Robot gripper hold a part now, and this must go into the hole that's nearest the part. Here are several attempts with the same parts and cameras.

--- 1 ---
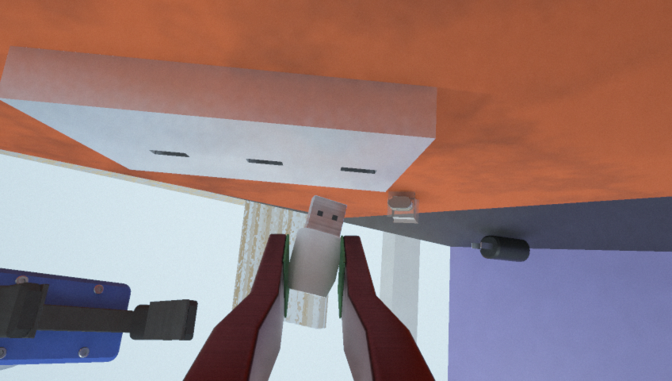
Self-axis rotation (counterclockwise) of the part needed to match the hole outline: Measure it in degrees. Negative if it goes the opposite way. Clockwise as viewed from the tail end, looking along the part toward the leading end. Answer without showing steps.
13

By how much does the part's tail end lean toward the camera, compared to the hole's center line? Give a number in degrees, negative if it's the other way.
6

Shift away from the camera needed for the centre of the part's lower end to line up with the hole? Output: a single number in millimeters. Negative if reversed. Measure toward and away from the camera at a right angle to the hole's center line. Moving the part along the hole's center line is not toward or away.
1.2
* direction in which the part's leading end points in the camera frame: [0.23, -0.93, 0.28]

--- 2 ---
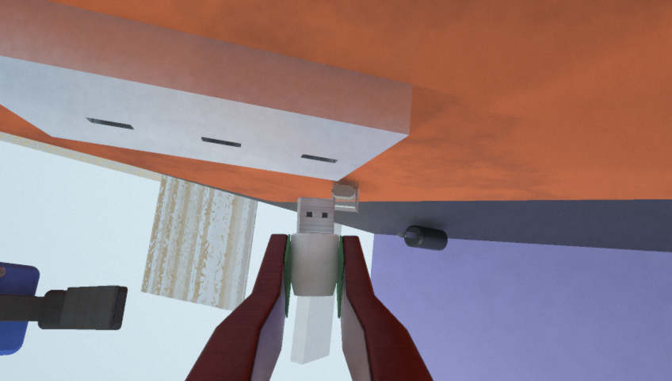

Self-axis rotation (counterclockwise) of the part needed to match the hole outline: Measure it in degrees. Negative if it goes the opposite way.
0

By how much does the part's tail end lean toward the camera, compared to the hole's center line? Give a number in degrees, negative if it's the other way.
0

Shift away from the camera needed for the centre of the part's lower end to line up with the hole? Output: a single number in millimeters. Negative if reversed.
1.6
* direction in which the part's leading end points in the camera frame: [0.02, -0.99, 0.16]

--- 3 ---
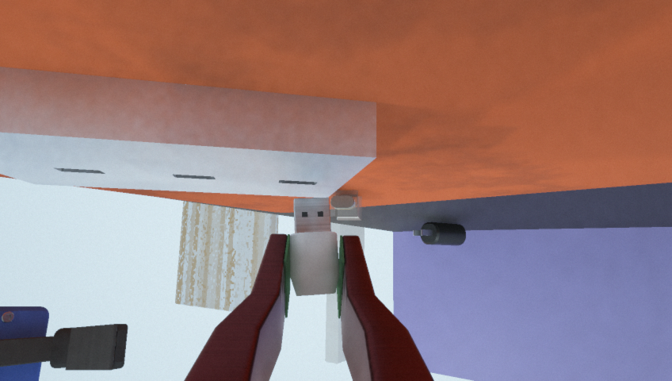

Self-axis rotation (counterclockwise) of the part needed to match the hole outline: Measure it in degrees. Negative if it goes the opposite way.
-1

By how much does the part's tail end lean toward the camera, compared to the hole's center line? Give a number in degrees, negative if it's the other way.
4

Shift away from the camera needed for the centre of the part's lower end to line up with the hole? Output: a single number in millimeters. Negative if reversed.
-3.1
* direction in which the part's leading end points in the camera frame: [-0.06, -0.97, 0.22]

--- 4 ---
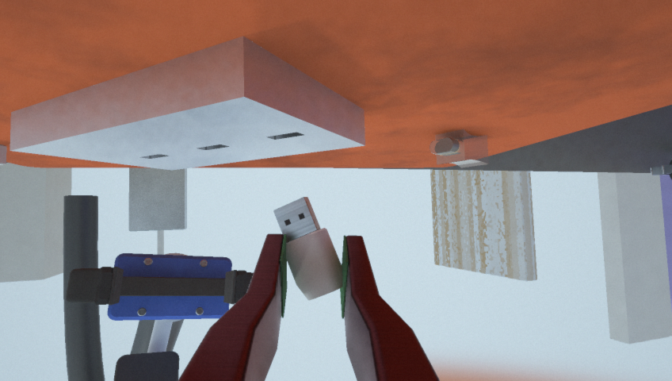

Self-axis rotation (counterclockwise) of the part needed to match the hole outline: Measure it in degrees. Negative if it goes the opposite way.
14

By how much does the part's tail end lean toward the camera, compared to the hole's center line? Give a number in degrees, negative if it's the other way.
5

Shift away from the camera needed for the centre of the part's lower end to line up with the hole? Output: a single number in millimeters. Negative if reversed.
-1.6
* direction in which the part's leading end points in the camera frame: [-0.38, -0.92, 0.11]

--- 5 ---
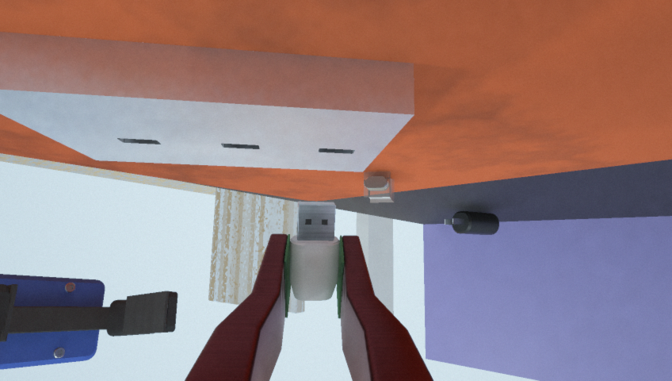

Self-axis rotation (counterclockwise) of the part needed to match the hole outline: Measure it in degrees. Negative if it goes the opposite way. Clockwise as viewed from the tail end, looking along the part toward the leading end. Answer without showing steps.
2

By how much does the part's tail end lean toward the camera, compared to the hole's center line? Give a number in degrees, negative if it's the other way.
-20

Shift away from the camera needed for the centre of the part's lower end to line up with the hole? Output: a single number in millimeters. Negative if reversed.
9.8
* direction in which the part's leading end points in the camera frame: [0.05, -0.98, -0.19]

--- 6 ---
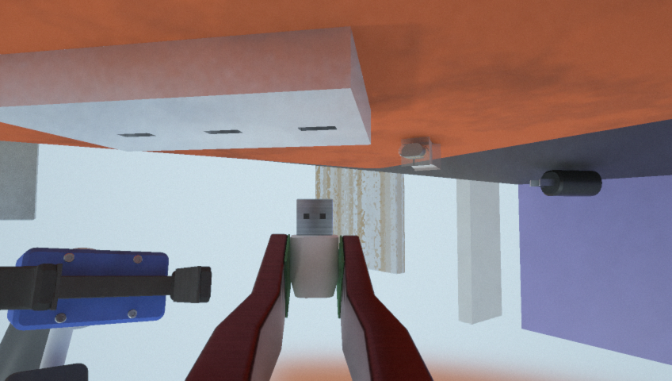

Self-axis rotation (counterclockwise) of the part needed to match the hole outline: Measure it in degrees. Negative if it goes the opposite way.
12

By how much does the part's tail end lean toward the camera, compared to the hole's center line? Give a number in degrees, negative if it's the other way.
0

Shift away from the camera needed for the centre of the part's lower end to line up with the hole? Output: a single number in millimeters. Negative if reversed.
-2.1
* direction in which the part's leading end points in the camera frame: [0.00, -1.00, 0.05]

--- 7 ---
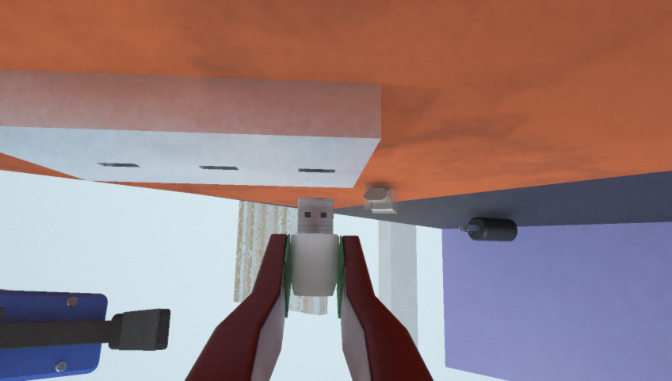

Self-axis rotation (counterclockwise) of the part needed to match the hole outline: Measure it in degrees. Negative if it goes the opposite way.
0

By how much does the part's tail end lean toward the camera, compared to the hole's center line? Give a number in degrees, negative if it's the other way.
0

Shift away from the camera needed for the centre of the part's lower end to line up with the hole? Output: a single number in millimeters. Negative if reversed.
0.0
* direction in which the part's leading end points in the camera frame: [0.02, -0.99, 0.16]

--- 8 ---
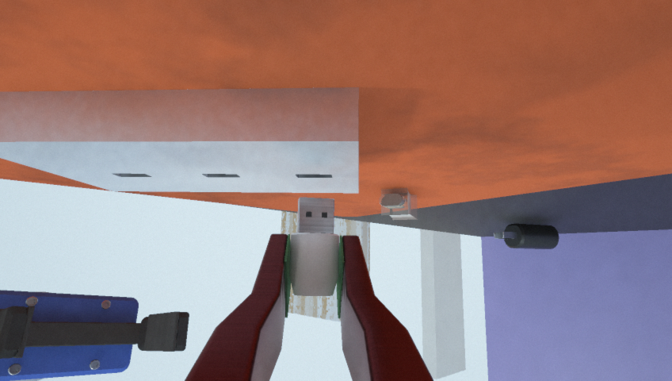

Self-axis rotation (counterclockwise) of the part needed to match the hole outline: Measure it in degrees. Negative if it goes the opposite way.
15

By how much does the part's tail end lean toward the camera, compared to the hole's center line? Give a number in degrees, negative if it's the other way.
0

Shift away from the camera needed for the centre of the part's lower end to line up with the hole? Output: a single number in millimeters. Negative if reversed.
2.2
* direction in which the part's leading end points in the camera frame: [0.02, -0.98, 0.18]
